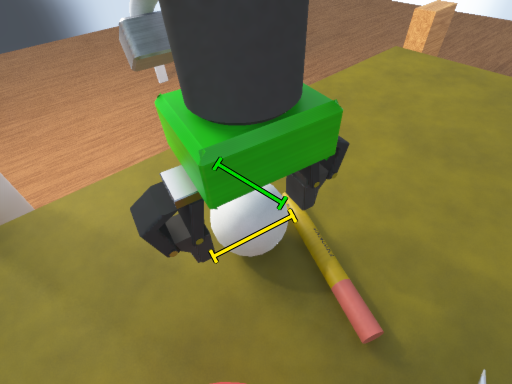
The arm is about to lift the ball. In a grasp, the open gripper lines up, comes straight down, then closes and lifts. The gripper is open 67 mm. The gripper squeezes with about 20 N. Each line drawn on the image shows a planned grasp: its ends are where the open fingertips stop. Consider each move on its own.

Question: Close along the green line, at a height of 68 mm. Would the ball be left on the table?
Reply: Yes.

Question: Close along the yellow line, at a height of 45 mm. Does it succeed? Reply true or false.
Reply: false
